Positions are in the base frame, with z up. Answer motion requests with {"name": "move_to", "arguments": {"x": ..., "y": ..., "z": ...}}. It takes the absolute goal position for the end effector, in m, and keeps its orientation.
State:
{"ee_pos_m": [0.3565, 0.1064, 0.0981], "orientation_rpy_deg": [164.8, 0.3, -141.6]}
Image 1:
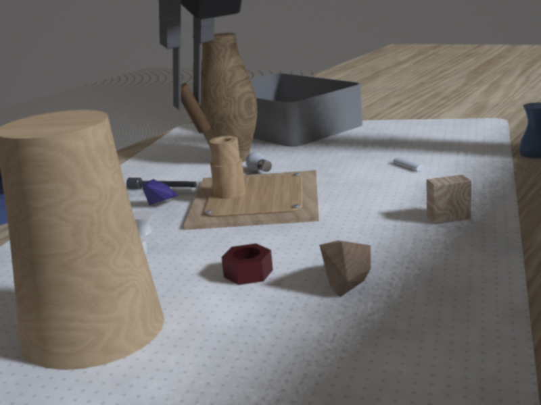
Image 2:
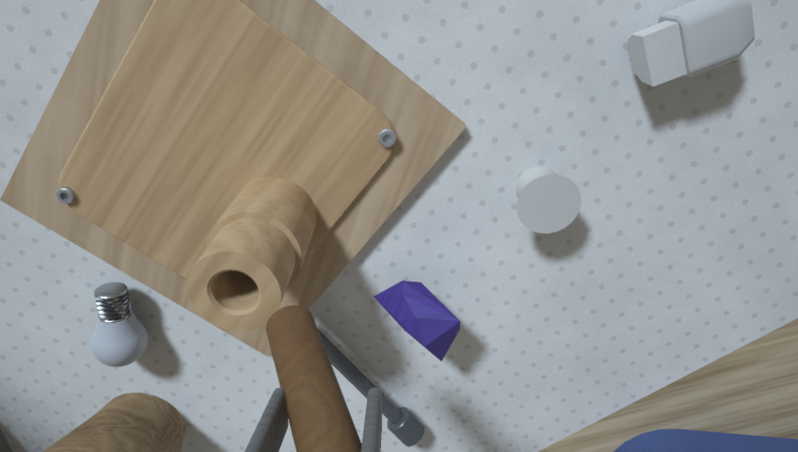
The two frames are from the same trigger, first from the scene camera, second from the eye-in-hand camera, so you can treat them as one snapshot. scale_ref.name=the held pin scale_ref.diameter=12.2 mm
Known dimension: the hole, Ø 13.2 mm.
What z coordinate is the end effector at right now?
0.0981 m
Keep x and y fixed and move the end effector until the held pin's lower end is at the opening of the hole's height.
{"name": "move_to", "arguments": {"x": 0.3565, "y": 0.1064, "z": 0.0844}}
